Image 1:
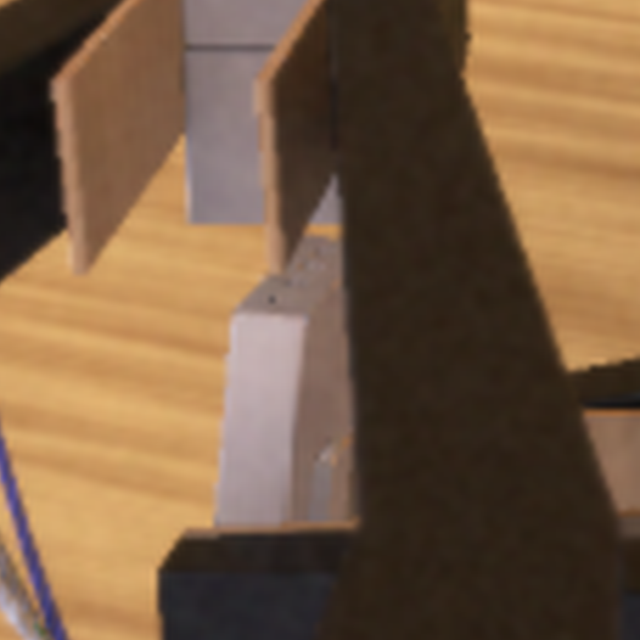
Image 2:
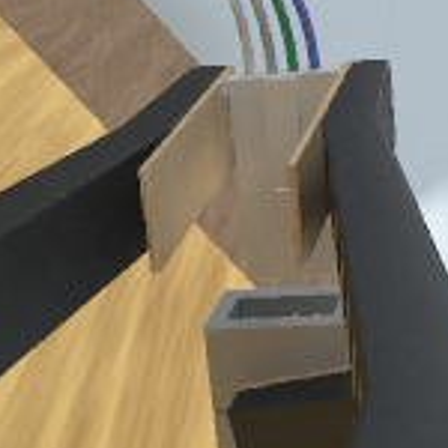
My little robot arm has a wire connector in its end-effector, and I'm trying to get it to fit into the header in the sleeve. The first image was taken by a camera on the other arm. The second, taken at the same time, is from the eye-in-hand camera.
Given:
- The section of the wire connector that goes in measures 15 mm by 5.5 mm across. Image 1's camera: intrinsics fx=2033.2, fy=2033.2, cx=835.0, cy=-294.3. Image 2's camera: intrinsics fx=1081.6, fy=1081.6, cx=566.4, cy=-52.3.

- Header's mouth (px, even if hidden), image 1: [301, 179]
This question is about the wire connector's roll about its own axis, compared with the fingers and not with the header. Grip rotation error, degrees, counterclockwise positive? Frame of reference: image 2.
+5°
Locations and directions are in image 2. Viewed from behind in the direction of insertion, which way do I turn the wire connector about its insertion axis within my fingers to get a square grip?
Clockwise
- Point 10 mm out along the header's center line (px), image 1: [304, 306]
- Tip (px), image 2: [303, 270]
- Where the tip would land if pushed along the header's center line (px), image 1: [302, 194]
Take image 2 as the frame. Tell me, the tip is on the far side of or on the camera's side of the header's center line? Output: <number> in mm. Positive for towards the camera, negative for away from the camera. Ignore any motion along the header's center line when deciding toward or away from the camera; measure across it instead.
2.0
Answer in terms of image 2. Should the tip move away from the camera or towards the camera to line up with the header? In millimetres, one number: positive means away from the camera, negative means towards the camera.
2.0
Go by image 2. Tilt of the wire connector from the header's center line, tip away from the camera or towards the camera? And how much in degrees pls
Towards, 7°
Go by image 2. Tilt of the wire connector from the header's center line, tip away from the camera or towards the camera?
Towards
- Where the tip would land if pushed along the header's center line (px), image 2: [306, 309]
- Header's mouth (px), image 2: [284, 306]
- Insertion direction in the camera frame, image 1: [0.00, -1.00, -0.09]
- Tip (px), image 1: [304, 274]
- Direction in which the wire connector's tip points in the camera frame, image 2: [0.08, 0.99, 0.08]
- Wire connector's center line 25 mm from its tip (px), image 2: [286, 100]
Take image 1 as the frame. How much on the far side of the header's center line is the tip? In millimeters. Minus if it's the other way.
-3.7
